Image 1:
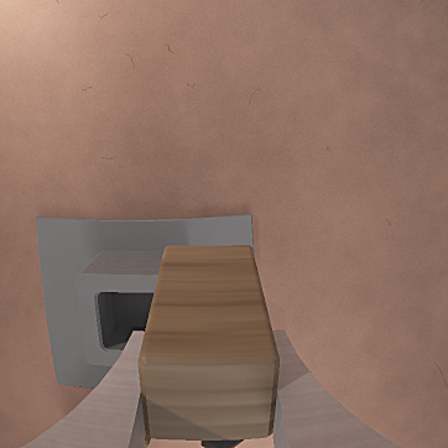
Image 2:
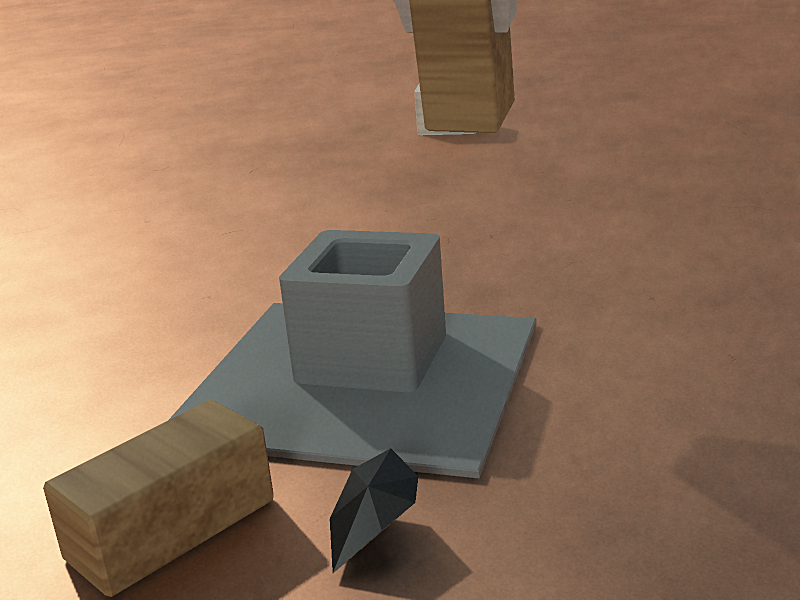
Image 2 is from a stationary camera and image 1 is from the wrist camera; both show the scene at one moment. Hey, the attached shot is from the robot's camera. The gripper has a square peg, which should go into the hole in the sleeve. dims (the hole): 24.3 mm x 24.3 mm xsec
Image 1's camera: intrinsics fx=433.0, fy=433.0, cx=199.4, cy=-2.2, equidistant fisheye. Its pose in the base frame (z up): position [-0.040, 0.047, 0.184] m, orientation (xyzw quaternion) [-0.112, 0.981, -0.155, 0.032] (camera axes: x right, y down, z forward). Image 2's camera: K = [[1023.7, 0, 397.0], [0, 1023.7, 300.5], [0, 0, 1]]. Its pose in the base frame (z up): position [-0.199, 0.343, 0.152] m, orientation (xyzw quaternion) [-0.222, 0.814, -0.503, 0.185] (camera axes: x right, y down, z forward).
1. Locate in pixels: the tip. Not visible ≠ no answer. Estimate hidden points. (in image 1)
[208, 280]

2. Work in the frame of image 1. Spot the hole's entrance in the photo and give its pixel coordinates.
[133, 323]

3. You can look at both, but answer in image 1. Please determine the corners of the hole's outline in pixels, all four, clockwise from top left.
[96, 292], [165, 293], [170, 352], [103, 350]

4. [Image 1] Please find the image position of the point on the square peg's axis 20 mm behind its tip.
[208, 322]

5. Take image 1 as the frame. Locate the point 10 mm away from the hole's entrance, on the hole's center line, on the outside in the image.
[128, 335]

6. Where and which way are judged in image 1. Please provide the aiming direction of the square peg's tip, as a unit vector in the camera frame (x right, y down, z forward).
[0.02, 0.14, 0.99]

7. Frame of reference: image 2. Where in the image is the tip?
[470, 116]

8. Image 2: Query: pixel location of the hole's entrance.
[361, 256]

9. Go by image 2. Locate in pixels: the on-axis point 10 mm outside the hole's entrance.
[358, 224]

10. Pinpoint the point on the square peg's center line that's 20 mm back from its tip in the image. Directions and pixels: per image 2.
[464, 52]

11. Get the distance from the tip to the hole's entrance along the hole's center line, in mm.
34.0 mm

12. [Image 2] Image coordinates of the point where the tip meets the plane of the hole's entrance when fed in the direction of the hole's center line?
[475, 223]

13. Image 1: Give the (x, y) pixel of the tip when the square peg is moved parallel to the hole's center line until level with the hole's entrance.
[209, 248]

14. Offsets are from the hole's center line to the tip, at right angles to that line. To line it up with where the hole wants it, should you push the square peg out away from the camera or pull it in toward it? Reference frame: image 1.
Push out

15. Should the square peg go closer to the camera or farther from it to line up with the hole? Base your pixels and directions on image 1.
Farther

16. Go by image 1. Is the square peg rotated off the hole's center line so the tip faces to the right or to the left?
left

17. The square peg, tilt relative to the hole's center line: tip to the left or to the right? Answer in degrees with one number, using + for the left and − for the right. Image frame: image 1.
3

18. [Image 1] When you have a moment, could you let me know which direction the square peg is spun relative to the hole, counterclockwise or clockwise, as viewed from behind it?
Clockwise

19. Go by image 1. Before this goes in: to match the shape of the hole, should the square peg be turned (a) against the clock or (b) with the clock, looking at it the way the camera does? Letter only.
a

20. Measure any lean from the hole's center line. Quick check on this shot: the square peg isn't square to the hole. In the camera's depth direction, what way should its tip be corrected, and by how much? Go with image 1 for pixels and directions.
Away from the camera, 10°

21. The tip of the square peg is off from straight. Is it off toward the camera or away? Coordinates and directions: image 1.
toward

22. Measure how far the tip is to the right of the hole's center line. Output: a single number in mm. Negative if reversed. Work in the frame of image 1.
17.8

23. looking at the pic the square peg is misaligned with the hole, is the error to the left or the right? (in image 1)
to the right

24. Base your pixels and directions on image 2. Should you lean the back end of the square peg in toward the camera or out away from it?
away

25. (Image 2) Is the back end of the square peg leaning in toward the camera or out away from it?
toward

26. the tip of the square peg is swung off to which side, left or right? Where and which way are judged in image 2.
right

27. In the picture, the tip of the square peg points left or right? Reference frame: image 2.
right
